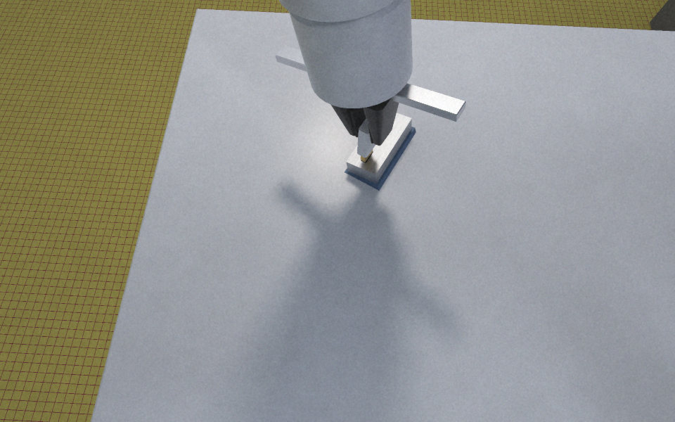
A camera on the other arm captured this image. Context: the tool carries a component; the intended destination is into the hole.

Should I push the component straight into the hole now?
Not yet. Swing the component's tail end 6.7° to the left and 5.9° further from the camera, pivoting on its tip. Move the component 1.2 mm further from the camera. Then push it straight in.
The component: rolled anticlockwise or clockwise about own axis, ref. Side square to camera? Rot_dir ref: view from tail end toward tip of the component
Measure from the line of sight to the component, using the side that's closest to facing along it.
Clockwise
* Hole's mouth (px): (367, 156)
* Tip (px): (366, 155)
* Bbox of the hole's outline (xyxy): [360, 149, 373, 163]
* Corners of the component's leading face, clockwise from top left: (368, 148), (372, 151), (365, 162), (360, 159)
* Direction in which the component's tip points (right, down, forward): [0.01, 0.40, 0.92]
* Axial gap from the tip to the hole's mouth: 2.8 mm
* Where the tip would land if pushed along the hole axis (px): (366, 157)
